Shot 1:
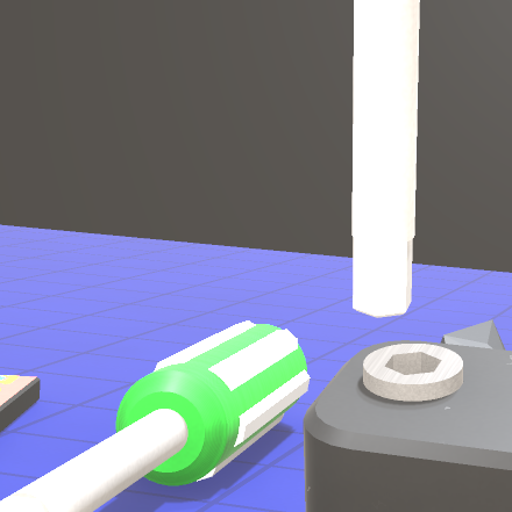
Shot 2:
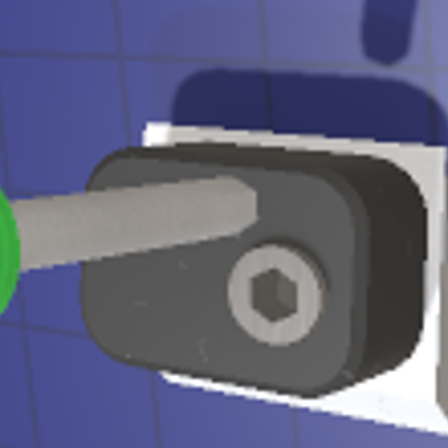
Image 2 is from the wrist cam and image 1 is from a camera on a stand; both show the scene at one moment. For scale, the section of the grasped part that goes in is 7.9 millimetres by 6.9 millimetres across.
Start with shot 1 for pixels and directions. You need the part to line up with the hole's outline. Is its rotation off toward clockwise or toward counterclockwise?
It's off toward counterclockwise.
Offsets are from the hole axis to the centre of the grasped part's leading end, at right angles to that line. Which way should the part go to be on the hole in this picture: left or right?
right
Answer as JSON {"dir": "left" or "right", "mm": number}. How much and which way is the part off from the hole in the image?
{"dir": "left", "mm": 4.1}
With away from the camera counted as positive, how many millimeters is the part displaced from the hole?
-13.4 mm
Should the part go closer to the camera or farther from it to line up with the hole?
Farther
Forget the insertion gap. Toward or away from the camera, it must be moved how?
Away from the camera
